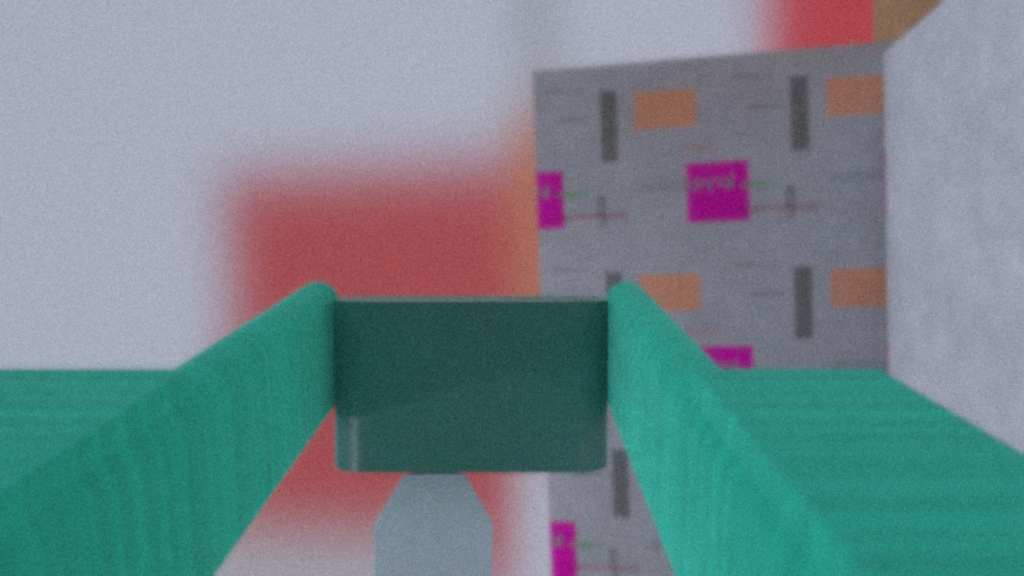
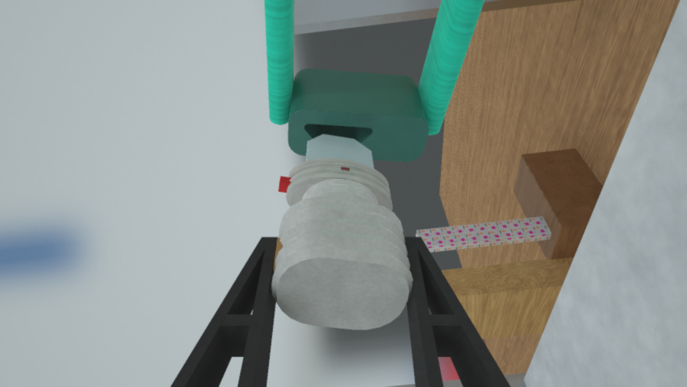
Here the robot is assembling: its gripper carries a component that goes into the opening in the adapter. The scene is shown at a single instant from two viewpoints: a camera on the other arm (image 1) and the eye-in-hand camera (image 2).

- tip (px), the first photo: (434, 473)
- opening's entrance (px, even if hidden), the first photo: (434, 458)
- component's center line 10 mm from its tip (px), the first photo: (433, 533)
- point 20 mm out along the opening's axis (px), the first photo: (434, 575)
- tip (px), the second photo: (338, 140)
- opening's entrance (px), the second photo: (338, 135)
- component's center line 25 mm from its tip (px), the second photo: (339, 185)
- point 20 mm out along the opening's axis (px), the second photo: (338, 175)
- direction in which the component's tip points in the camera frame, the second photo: [-0.02, -0.58, 0.81]
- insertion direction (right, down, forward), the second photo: [-0.02, -0.67, 0.74]
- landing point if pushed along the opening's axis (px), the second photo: (338, 135)
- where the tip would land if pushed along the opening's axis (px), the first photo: (434, 458)

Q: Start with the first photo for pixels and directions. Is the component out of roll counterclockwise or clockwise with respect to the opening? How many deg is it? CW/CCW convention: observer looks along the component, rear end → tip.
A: 5.7° clockwise

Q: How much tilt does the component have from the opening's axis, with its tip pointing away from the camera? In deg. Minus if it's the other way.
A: 6.6

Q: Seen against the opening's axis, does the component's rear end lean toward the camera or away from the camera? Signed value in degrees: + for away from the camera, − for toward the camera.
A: -6.6

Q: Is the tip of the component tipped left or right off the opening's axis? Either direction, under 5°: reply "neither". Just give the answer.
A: neither

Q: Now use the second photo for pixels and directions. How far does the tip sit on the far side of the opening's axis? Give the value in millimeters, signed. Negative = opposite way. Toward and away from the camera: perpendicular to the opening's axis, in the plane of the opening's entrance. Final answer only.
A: 0.1
